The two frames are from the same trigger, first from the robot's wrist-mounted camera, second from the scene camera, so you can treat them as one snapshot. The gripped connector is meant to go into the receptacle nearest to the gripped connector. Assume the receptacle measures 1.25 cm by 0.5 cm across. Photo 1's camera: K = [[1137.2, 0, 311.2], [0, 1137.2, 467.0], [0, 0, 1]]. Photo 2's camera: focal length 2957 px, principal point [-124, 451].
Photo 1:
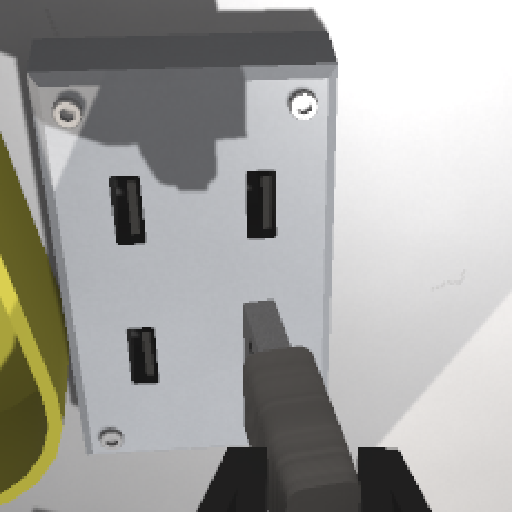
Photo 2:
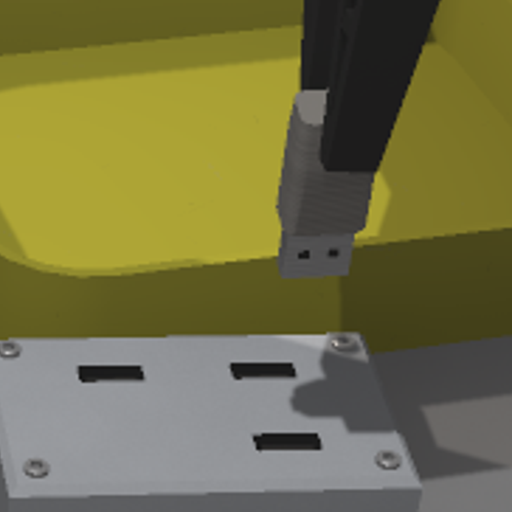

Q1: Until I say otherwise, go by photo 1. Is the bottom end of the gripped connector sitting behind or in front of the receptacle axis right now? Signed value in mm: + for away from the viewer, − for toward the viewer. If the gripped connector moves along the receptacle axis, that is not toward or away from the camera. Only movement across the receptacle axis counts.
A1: -0.3
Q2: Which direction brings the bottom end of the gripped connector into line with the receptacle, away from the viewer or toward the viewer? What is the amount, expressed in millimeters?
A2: Away, 0.3 mm
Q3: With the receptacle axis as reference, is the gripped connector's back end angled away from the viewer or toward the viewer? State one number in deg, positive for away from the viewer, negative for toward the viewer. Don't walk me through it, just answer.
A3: 4
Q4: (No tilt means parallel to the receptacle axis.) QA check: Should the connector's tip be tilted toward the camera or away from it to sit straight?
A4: The tip should be tilted 4° away from the camera.
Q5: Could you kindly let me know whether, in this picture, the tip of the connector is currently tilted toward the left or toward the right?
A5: The tip is tilted toward the left.
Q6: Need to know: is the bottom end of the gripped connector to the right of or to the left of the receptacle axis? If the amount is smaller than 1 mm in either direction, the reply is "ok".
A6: Left
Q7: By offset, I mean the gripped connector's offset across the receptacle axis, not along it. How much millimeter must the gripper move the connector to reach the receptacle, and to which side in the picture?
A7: 3.1 mm to the right
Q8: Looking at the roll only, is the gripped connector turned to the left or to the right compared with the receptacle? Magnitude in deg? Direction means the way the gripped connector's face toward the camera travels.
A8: 0°
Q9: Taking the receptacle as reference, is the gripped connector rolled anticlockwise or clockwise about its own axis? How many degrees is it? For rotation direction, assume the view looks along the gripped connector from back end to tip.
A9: 0°
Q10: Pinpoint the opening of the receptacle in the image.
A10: [261, 205]
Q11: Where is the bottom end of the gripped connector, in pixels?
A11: [258, 334]
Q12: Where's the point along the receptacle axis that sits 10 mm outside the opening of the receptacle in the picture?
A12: [266, 236]
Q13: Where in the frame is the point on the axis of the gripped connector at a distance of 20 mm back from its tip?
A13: [290, 429]
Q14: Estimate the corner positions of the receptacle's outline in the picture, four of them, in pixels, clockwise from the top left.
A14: [245, 171], [276, 170], [276, 238], [247, 239]
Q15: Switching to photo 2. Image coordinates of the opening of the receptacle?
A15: [287, 441]
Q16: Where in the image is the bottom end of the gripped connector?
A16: [312, 269]
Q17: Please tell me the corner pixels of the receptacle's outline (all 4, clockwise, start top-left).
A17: [251, 434], [317, 432], [323, 449], [256, 450]
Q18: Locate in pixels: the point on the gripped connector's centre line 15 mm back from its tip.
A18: [322, 205]
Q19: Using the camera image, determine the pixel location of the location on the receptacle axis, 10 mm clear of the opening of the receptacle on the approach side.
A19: [295, 398]
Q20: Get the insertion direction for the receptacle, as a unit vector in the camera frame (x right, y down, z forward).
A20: [-0.05, 0.78, 0.62]
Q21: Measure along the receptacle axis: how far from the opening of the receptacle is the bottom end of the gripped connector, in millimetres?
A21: 36.3 mm
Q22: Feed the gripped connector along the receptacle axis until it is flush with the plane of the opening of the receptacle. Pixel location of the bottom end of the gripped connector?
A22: [283, 431]
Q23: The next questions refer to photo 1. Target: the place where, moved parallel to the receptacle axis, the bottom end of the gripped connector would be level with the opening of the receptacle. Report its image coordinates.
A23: [242, 206]
